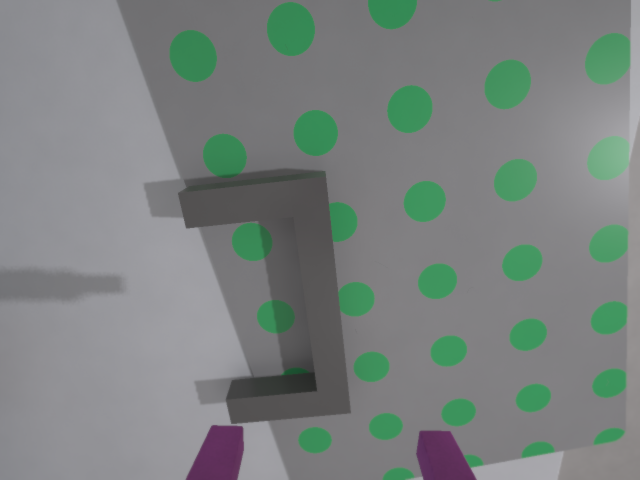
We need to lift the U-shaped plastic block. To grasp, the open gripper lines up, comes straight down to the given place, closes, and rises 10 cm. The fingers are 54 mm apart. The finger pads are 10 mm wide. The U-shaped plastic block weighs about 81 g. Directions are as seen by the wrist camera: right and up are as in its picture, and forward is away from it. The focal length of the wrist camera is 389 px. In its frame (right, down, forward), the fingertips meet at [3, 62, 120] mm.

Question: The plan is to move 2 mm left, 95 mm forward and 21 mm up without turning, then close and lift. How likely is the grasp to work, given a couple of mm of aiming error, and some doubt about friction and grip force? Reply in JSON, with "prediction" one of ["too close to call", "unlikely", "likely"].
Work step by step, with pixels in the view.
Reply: Open fingertips: [273, 313] and [370, 316]
Their height above the table: 21 mm
Way in: clear.
Between the pads: nothing. They close 3 mm short of it.
Answer: {"prediction": "unlikely"}
